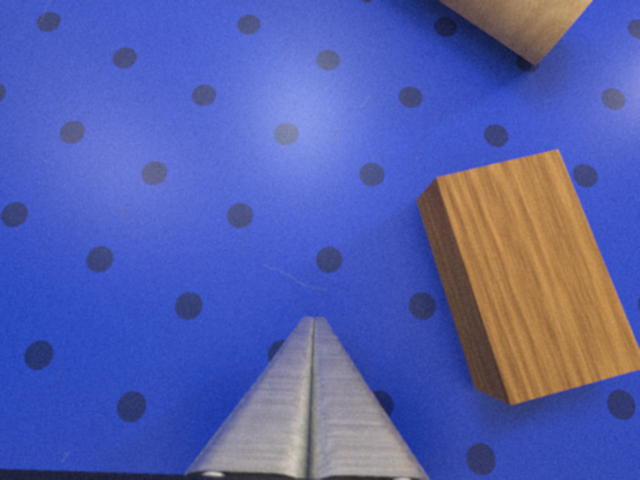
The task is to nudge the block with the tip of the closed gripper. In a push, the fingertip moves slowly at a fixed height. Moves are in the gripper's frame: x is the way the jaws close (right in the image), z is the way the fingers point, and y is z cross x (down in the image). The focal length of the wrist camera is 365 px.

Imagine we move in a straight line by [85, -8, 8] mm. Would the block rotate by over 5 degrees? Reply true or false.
true

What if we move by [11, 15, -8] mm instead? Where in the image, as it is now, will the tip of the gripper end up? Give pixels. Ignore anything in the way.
[344, 372]

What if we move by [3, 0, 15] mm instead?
[323, 296]

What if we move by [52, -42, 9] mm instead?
[486, 211]
